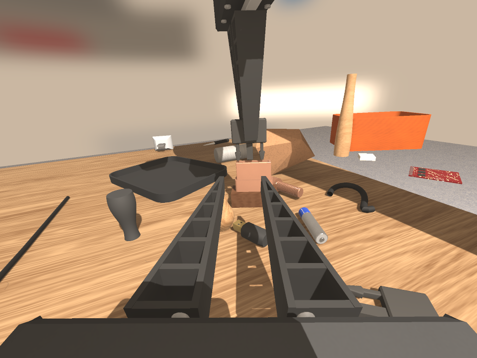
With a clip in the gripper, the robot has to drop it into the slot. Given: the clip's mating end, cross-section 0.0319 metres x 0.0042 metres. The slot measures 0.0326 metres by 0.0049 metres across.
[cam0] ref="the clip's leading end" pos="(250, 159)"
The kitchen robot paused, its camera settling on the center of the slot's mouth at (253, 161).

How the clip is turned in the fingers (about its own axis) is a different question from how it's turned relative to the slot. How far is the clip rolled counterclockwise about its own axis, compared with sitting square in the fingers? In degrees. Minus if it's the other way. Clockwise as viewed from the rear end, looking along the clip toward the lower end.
-13
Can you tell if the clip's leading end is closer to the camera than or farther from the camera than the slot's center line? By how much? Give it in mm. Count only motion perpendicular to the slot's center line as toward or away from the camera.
Can't tell exactly from this view: probably between 5.0 mm closer and 10.0 mm farther. A closer look or another angle would help.
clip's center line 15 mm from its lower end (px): (249, 145)
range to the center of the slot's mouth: 22.7 cm
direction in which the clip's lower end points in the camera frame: [0.06, 0.92, 0.40]
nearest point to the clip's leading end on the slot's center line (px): (253, 159)
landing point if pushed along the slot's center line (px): (250, 161)
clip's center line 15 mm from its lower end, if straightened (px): (249, 145)
